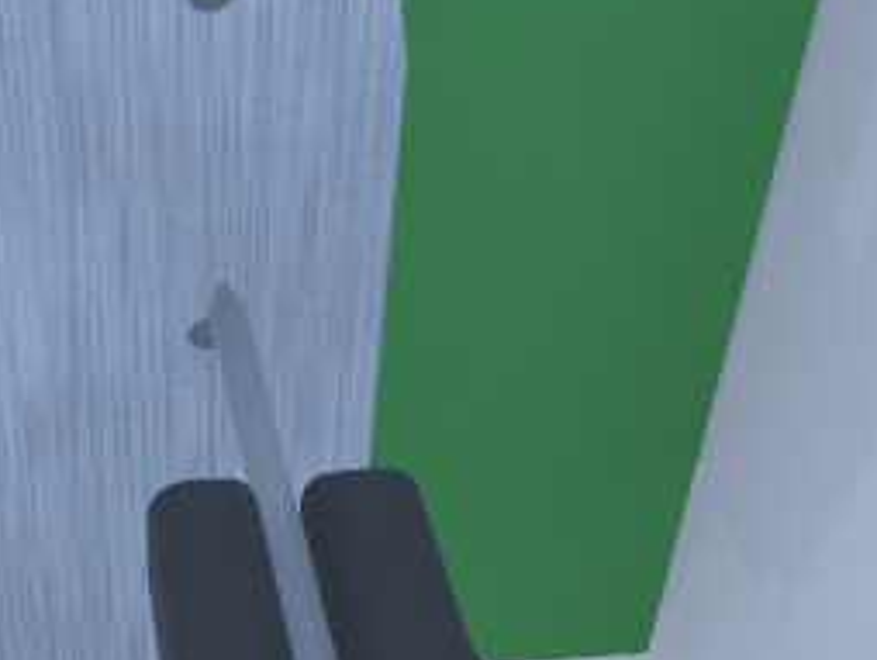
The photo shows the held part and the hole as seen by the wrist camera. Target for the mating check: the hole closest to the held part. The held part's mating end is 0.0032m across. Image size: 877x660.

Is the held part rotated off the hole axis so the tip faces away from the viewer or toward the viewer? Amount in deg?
4 deg away
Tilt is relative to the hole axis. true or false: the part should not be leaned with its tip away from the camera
true
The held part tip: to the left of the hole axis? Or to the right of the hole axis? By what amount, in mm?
2 mm right
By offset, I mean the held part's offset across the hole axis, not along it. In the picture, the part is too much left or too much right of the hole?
Too much right
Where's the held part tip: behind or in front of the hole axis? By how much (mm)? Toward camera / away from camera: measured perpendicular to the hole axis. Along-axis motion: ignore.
9 mm in front
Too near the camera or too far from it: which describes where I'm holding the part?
Too near the camera.
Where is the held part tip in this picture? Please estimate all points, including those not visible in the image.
(221, 282)
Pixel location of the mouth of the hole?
(209, 336)
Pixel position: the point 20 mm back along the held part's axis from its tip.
(255, 426)
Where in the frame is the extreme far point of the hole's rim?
(212, 350)
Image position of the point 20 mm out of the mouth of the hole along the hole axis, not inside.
(239, 490)
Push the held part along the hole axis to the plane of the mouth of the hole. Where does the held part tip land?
(214, 250)
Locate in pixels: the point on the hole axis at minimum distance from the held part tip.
(215, 367)
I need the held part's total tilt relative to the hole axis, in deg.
5
